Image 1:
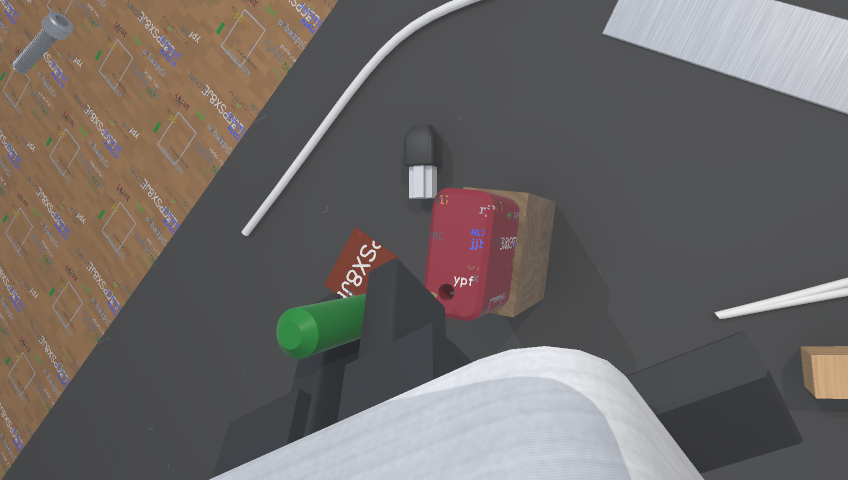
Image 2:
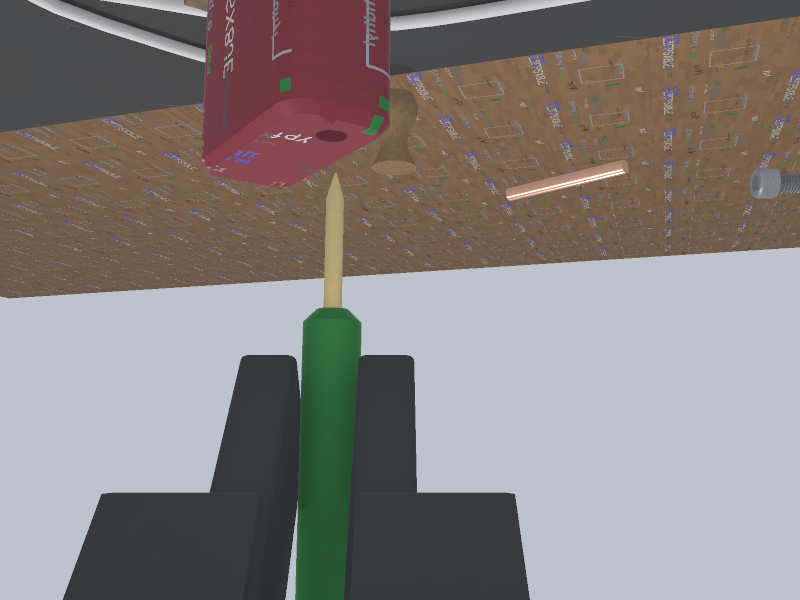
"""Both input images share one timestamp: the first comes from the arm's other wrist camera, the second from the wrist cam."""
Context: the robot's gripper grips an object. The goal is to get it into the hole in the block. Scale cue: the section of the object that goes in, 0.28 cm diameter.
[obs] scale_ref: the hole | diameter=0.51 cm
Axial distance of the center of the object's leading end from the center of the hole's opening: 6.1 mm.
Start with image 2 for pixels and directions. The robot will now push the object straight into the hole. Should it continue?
Yes. It's lined up and straight, so push it straight in.
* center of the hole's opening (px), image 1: (446, 292)
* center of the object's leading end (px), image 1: (436, 295)
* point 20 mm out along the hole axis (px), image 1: (419, 299)
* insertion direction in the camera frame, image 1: [0.40, -0.01, 0.92]
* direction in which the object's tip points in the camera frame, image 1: [0.39, 0.00, 0.92]
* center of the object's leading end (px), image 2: (335, 173)
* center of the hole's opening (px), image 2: (331, 136)
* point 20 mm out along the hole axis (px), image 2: (329, 260)
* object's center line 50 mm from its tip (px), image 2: (328, 502)
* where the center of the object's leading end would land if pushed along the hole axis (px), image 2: (336, 136)
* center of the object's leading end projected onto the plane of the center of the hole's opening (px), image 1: (444, 293)
